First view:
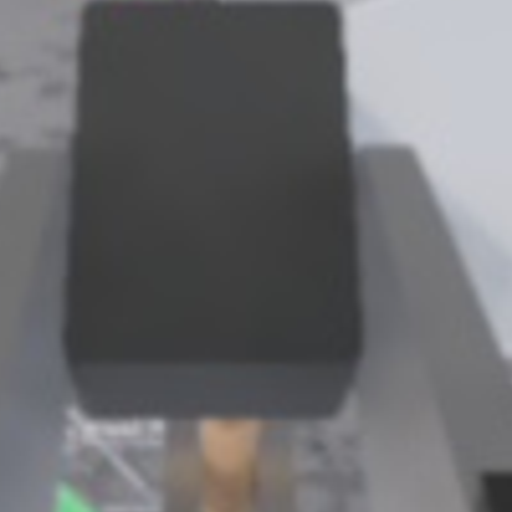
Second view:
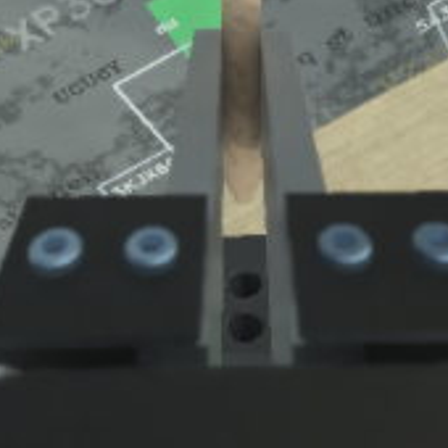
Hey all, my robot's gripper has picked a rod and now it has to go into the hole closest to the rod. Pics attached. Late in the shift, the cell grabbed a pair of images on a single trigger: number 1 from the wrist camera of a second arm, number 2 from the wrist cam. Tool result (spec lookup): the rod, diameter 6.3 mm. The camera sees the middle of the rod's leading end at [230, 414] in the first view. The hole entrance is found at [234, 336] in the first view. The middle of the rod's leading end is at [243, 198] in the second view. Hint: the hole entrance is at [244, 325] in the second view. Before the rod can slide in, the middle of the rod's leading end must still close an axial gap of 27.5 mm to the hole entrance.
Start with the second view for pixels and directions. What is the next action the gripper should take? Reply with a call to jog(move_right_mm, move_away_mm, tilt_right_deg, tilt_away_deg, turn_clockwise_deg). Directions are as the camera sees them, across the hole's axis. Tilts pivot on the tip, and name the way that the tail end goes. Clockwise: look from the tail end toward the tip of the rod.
jog(0.0, 0.0, 0, 0, 0)
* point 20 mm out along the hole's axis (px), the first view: [231, 395]
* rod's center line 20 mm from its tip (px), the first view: [227, 459]
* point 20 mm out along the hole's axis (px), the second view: [243, 234]
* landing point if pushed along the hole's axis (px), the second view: [244, 325]
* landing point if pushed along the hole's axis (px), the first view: [234, 336]
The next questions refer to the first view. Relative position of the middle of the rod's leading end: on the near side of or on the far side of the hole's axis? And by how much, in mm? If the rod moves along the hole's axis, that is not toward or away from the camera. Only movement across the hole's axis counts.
0 mm
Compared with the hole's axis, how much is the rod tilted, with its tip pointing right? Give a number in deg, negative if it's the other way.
0
